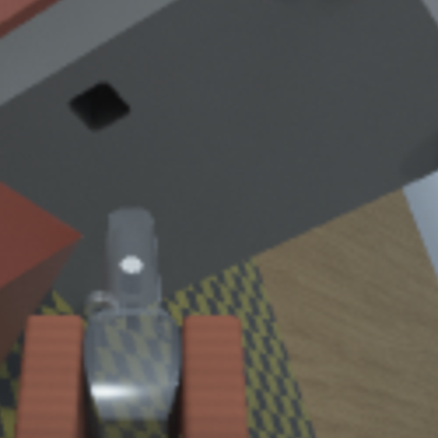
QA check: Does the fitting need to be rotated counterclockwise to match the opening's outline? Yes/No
Yes
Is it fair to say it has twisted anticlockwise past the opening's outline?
No
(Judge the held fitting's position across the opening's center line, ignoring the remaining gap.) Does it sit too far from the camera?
No.
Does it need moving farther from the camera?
Yes.
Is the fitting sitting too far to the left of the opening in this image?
No
